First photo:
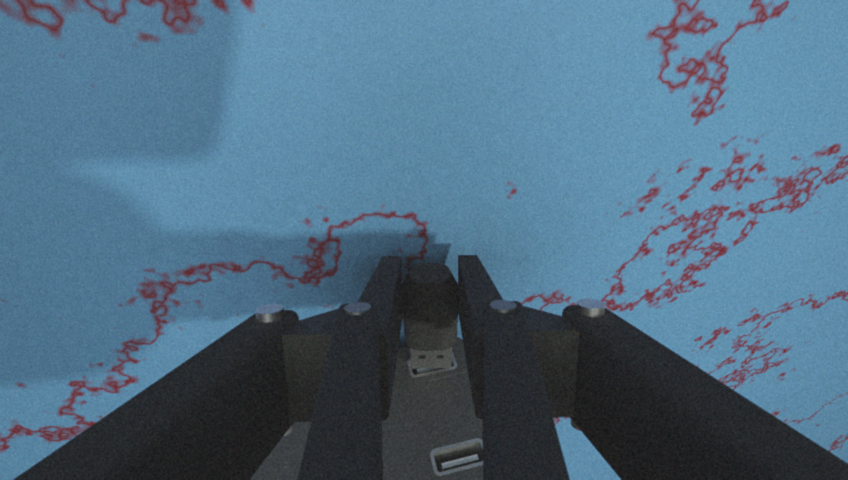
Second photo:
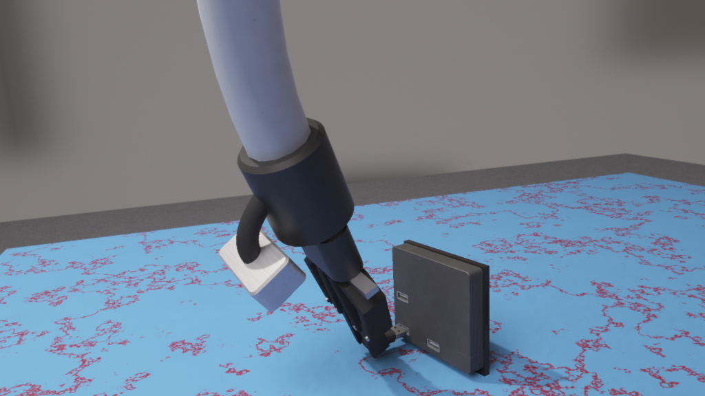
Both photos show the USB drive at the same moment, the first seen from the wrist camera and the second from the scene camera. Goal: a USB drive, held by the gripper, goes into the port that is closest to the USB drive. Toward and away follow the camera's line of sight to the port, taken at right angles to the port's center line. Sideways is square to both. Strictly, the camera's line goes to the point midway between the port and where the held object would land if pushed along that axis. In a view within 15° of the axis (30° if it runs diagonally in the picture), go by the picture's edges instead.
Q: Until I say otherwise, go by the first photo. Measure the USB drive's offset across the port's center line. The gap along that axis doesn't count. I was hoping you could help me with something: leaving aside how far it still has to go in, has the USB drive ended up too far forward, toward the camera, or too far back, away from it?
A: forward
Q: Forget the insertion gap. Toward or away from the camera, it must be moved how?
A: Away from the camera
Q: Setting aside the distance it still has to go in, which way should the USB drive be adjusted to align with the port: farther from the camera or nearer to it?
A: Farther
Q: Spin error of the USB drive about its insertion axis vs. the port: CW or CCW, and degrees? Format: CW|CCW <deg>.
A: CW 13
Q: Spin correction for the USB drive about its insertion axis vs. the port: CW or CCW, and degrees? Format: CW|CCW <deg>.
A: CCW 13
